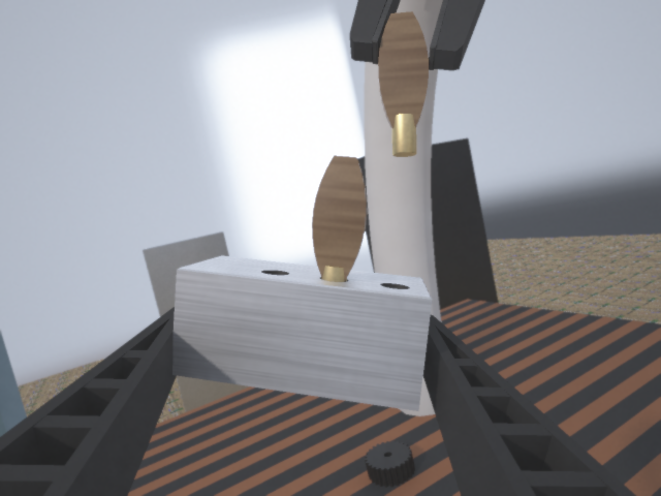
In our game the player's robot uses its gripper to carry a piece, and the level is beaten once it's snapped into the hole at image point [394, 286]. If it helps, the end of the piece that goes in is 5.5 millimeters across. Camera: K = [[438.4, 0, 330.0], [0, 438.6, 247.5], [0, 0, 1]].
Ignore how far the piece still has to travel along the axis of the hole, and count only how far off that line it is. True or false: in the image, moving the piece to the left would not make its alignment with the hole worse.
False
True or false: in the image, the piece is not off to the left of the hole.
False
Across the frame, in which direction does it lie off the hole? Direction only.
left
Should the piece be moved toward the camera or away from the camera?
toward the camera
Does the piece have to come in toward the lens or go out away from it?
in
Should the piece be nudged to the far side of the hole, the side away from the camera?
No
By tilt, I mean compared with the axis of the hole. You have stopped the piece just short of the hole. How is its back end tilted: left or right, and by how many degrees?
Left, 7°
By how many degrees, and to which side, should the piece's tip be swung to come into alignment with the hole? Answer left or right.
7 degrees, left
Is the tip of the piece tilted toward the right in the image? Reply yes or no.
yes
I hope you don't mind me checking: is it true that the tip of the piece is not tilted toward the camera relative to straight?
No
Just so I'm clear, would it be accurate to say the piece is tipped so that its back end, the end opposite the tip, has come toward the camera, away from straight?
No
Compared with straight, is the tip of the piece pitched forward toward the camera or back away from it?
The tip is pitched forward toward the camera.
